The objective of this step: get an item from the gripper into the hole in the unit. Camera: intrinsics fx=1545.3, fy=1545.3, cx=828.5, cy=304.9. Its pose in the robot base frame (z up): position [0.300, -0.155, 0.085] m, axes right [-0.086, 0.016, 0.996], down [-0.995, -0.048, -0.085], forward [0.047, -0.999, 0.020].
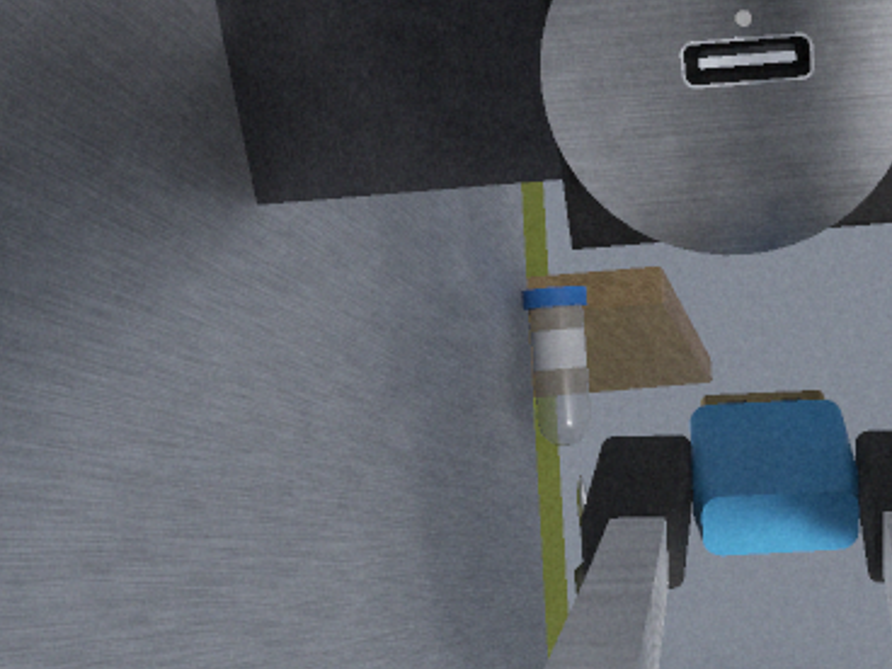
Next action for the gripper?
Swing the item's tail end 3.2 degrees to the left, pivoting on its tip. Turn it 3.9 degrees anticlockwise, as seen from its tail end. Move the item 2 mm to the left and 40 mm nearer to the camera. Then guide it straight in.
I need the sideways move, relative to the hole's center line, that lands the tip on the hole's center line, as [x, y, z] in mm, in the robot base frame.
[36.7, 14.9, 1.7]
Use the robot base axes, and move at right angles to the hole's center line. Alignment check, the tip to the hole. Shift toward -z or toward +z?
+z
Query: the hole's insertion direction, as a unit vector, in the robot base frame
[0.37, -0.93, 0.00]
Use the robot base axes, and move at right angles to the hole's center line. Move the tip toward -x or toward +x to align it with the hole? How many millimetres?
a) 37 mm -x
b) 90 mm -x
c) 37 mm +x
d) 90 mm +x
c
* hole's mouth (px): [747, 60]
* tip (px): [762, 408]
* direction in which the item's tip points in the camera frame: [-0.10, -0.33, 0.94]
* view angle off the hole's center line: 10.2 degrees
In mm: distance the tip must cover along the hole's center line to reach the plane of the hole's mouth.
Hard to tell from nearly end-on: probably 11 to 31 mm. A look from the side would settle it.
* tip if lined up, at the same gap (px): [747, 88]
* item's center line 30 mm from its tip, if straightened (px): [764, 521]
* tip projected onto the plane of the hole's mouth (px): [762, 356]
